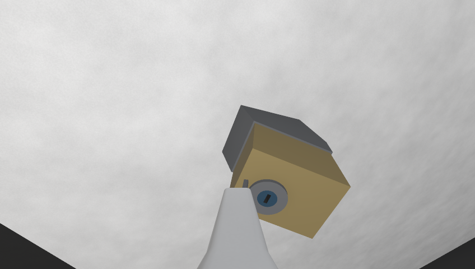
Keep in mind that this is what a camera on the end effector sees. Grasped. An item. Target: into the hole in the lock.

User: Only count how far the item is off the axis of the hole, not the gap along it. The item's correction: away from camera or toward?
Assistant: Away from the camera.
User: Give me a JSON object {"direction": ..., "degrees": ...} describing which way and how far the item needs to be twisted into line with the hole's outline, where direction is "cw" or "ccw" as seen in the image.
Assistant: {"direction": "cw", "degrees": 21}
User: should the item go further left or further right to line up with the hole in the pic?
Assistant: further right
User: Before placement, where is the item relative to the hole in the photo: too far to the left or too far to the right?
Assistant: It's too far to the left.
